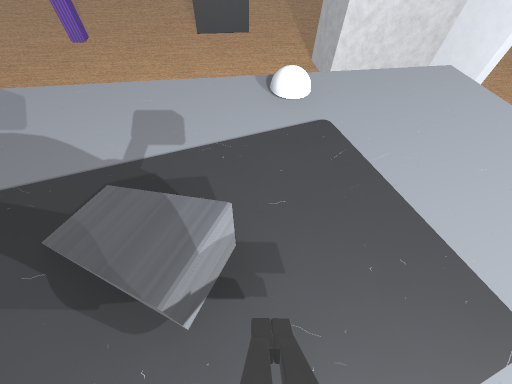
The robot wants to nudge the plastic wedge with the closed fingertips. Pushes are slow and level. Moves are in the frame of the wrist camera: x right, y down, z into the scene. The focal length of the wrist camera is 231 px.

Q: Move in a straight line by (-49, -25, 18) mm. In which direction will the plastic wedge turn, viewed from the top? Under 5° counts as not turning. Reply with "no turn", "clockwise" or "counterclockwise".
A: no turn
